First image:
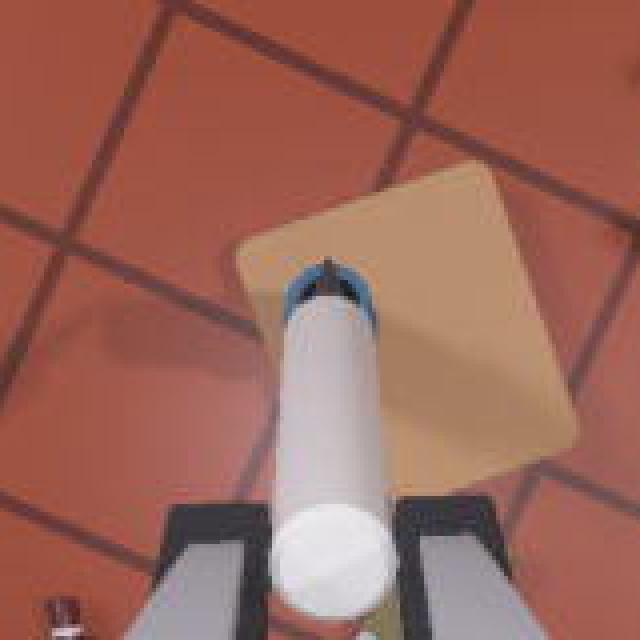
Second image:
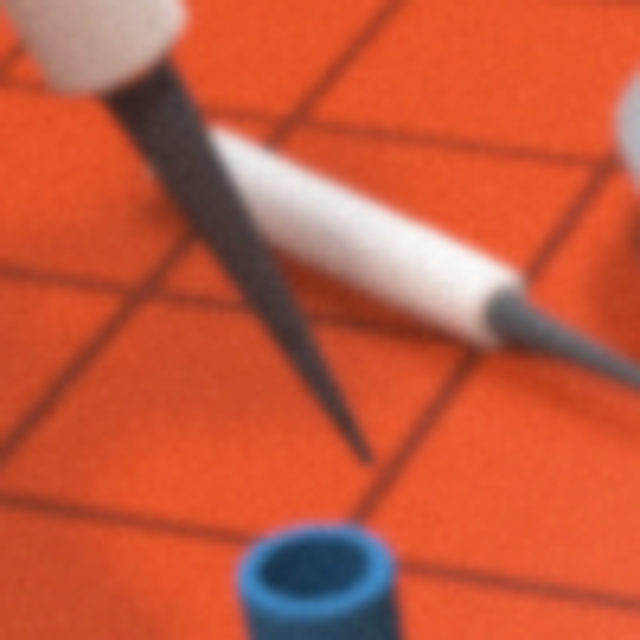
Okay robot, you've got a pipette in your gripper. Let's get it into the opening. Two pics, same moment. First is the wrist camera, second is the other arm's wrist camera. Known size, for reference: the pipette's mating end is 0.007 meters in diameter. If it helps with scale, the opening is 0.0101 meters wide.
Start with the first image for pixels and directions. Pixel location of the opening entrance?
(329, 306)
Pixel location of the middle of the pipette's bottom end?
(328, 261)
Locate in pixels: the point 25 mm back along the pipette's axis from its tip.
(328, 304)
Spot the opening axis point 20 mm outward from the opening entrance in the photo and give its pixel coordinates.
(328, 295)
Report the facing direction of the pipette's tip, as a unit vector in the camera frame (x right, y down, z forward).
[-0.07, -0.42, 0.90]
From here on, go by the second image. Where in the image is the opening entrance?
(314, 567)
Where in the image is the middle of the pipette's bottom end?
(370, 463)
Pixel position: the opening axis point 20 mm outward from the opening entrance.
(283, 371)
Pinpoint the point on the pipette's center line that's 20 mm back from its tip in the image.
(258, 279)
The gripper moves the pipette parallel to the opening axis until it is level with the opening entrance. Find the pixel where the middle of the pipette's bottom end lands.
(384, 560)
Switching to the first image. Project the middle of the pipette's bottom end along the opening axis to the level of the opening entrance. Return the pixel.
(328, 268)
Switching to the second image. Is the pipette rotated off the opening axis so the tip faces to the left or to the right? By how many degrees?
20.0° right
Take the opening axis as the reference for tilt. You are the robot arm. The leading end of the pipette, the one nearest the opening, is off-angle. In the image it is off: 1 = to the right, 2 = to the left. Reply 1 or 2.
1
